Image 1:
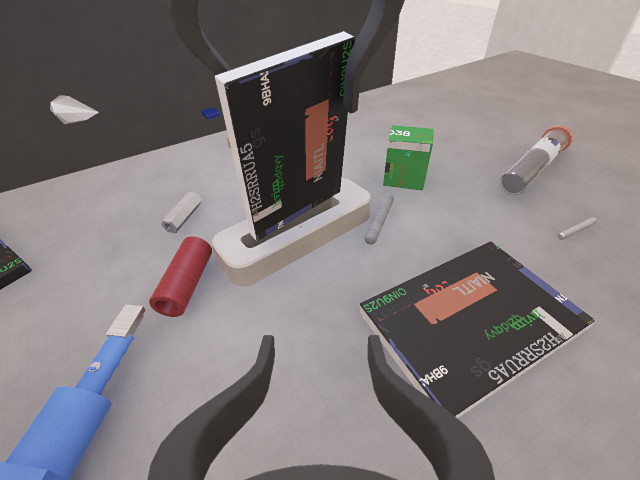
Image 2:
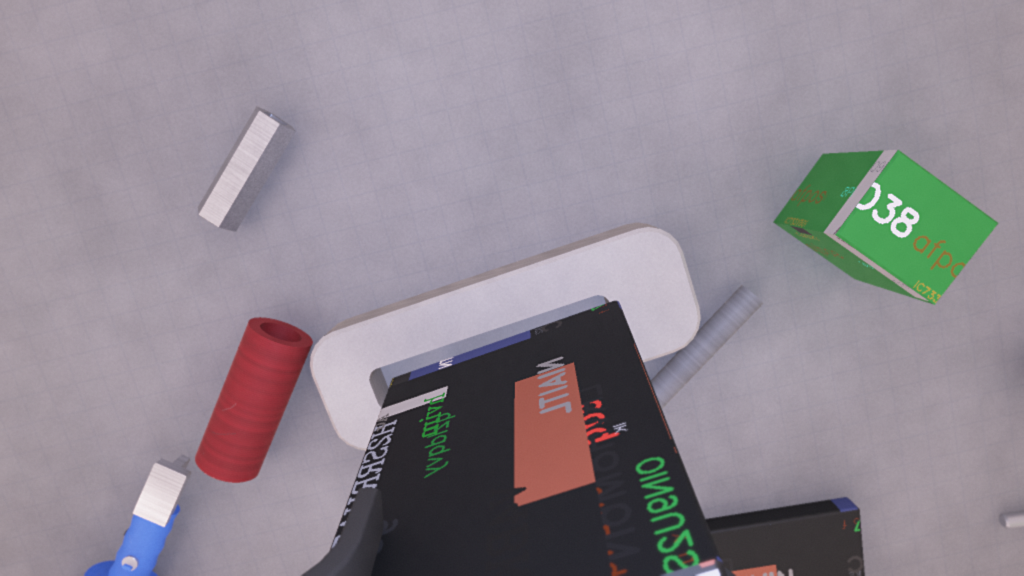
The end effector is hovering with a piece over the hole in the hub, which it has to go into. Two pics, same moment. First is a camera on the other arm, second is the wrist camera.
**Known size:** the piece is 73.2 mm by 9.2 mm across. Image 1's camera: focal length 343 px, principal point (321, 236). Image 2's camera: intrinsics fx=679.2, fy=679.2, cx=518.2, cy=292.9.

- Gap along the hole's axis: 4.4 mm

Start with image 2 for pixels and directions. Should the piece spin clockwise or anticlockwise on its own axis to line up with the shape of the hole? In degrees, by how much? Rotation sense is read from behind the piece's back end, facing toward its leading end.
2° clockwise

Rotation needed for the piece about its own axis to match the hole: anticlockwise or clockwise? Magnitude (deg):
2° clockwise
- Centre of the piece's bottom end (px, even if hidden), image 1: (297, 211)

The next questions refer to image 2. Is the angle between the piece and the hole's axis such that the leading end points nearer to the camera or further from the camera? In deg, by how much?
10° nearer
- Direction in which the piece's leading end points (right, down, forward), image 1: [-0.02, 0.61, 0.80]
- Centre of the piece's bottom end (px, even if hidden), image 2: (507, 351)
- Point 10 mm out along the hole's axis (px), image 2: (491, 362)
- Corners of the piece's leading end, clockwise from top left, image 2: (392, 379), (617, 301), (625, 322), (402, 399)
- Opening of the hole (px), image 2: (492, 353)
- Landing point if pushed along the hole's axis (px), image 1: (298, 216)
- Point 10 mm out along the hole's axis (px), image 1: (291, 208)
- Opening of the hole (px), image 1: (292, 219)

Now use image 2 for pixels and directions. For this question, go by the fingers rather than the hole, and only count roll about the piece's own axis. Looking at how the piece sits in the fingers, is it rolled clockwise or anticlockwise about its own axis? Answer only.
Anticlockwise

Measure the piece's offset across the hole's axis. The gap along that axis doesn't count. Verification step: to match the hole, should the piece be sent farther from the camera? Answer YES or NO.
YES

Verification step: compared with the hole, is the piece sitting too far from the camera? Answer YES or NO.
NO
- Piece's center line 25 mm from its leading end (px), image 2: (506, 391)
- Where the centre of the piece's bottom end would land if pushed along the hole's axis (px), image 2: (507, 347)
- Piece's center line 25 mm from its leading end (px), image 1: (296, 186)
